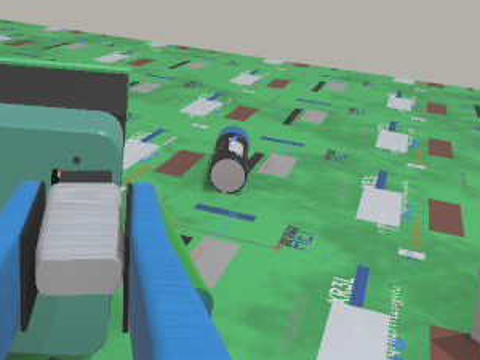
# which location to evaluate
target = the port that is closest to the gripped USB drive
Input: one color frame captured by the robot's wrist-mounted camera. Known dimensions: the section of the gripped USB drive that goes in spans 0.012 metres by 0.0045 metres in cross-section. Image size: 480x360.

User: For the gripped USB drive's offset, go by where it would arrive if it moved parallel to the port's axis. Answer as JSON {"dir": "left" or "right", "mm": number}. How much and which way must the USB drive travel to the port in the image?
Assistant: {"dir": "left", "mm": 2.6}
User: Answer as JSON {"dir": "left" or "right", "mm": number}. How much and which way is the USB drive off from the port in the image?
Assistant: {"dir": "right", "mm": 2.6}
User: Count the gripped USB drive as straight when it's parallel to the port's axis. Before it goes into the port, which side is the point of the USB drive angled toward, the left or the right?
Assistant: It's angled toward the left.
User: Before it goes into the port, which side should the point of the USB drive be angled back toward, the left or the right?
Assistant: It should be angled back toward the right.
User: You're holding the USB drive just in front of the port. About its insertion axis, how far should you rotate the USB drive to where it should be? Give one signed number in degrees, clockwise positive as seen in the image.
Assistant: +4°
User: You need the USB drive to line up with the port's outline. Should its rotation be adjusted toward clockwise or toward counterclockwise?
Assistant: It should be adjusted toward clockwise.
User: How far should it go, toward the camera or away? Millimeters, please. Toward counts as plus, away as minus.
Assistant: -7.1 mm
